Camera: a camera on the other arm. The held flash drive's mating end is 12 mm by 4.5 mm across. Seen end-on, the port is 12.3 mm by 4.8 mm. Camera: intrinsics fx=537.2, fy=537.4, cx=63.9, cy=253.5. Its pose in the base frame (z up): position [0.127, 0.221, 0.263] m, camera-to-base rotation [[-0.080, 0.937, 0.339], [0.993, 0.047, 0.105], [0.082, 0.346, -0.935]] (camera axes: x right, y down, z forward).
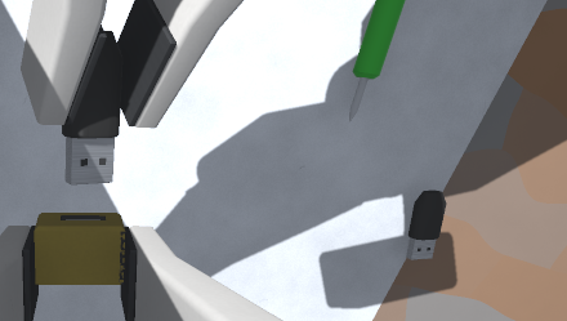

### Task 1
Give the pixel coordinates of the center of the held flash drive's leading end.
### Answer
(88, 182)

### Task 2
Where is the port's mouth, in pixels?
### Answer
(83, 217)

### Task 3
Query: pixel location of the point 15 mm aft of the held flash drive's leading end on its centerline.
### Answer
(91, 124)

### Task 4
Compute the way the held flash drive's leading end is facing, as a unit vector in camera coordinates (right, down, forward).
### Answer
[-0.02, 0.95, 0.32]

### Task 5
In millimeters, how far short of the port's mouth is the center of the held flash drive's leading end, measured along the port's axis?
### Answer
10.0 mm

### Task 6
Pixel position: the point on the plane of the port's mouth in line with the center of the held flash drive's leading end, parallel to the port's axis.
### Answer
(88, 218)

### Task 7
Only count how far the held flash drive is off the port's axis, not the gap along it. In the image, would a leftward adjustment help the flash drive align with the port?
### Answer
Yes

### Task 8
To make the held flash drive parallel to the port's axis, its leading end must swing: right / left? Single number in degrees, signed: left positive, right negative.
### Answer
-1

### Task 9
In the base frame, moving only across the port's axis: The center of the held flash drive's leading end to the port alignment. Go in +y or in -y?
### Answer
-y

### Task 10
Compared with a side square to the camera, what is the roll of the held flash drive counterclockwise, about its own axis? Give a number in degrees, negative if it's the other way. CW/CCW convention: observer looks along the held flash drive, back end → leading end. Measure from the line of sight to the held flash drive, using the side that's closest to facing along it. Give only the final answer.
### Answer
+25

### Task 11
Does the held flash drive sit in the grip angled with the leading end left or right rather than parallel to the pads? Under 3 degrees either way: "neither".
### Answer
neither

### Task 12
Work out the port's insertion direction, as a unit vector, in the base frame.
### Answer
[1.00, 0.08, 0.01]

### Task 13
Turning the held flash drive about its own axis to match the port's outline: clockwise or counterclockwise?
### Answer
clockwise

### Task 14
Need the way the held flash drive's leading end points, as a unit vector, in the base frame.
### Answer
[1.00, 0.06, 0.03]
